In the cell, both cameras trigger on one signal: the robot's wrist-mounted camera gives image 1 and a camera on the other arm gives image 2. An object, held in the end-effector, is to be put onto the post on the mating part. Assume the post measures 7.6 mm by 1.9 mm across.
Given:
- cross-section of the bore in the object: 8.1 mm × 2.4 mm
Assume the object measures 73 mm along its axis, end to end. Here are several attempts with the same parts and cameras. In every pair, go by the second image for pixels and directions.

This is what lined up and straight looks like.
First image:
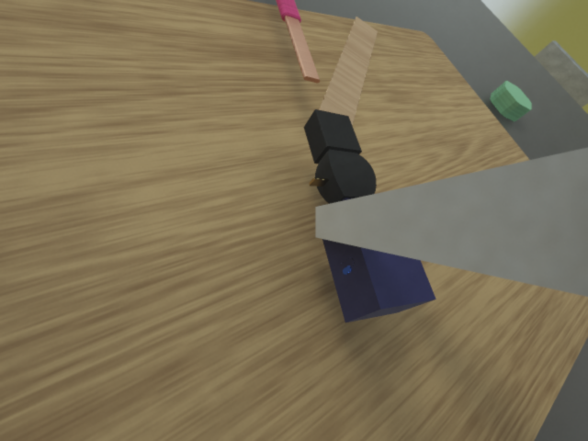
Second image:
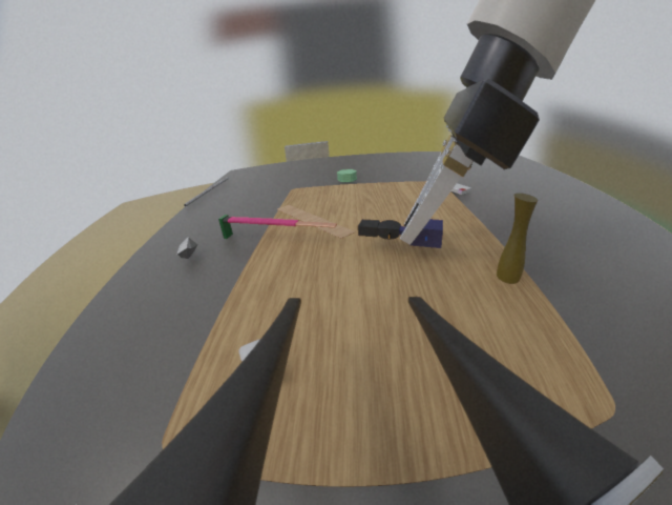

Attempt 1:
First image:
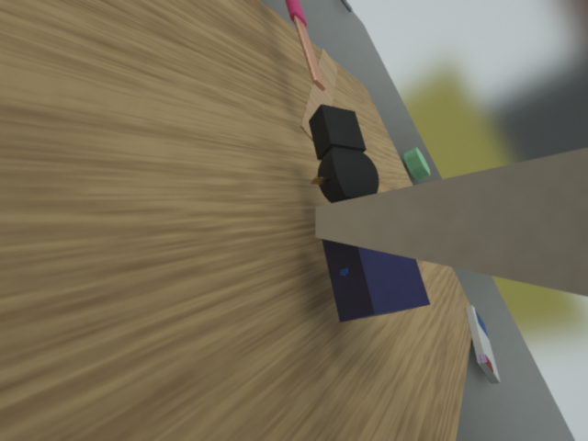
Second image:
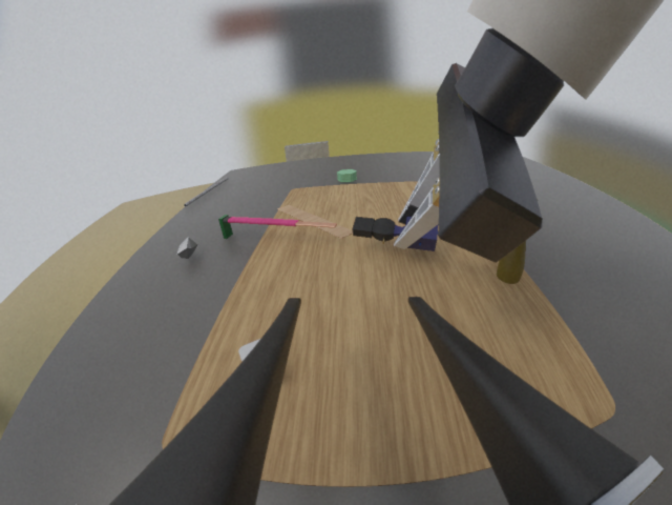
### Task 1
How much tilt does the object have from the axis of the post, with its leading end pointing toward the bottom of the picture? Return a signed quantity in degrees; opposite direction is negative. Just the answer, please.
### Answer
-2.3
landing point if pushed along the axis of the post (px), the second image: [335, 224]

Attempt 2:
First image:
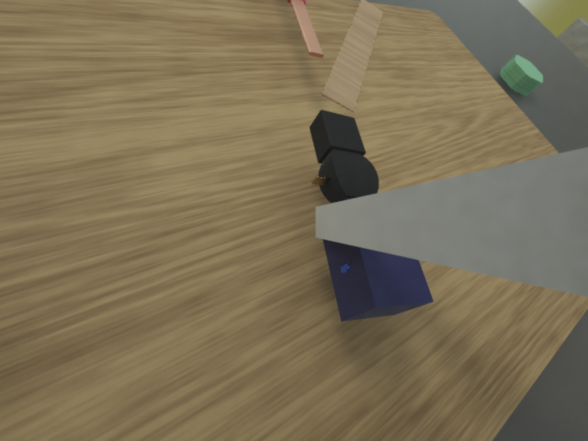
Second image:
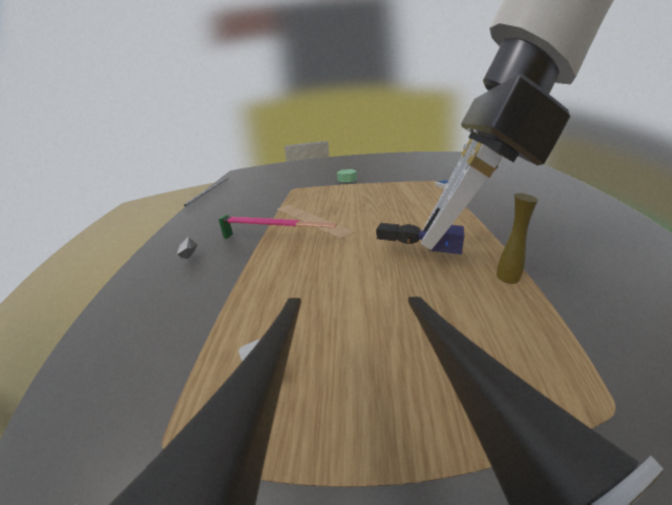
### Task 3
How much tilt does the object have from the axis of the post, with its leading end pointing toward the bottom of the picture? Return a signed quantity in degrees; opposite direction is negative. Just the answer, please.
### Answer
-1.3
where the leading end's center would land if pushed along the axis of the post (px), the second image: [334, 227]

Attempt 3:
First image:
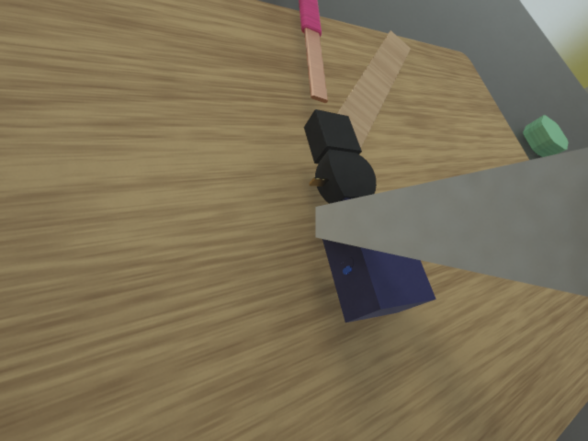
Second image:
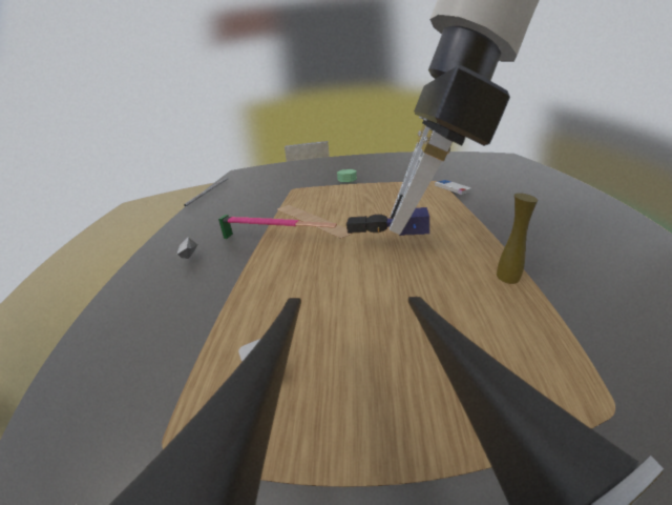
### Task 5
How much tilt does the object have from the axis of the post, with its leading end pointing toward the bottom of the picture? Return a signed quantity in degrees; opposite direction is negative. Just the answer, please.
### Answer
7.7
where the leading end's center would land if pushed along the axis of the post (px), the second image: [336, 224]

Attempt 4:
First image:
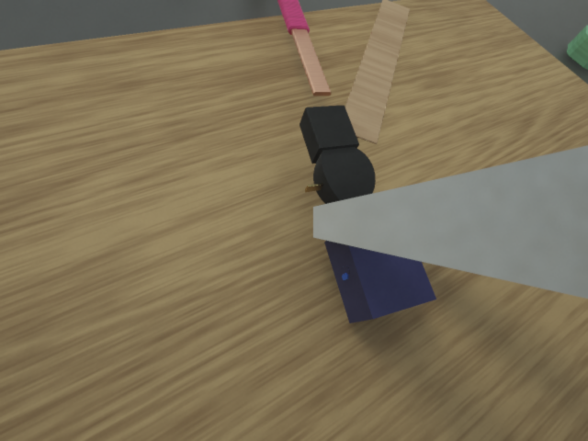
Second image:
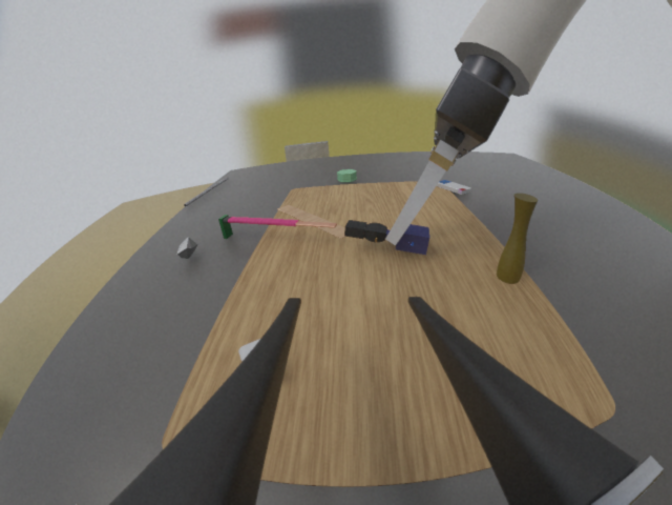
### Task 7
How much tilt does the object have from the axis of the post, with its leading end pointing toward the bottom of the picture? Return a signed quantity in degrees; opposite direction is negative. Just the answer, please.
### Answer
-4.6
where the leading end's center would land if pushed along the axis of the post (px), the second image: [334, 226]

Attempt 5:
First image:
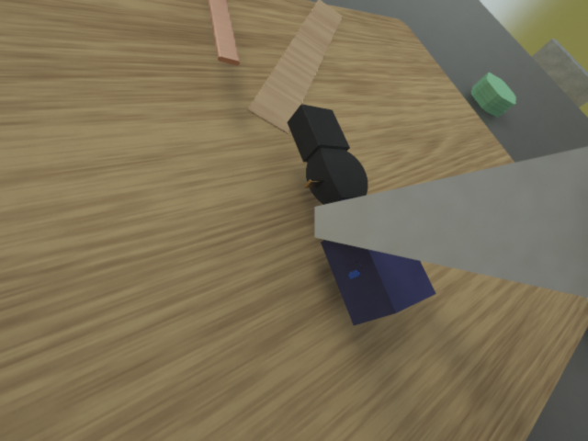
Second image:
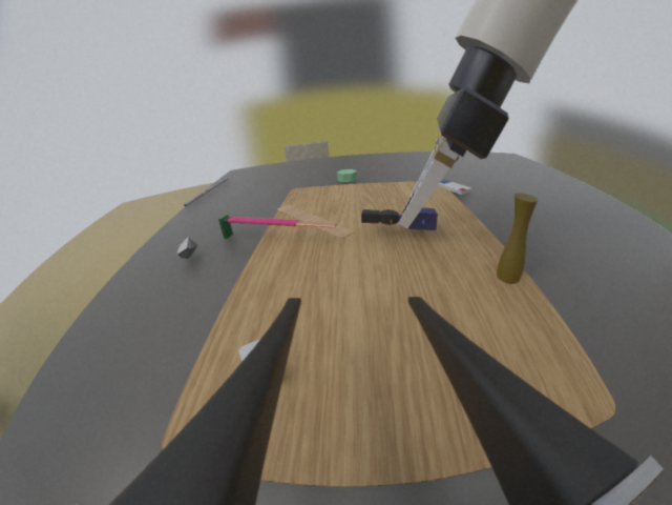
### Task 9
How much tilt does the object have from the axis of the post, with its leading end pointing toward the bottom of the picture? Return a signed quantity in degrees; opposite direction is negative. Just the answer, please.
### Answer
1.9
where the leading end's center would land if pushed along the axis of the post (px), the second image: [345, 215]
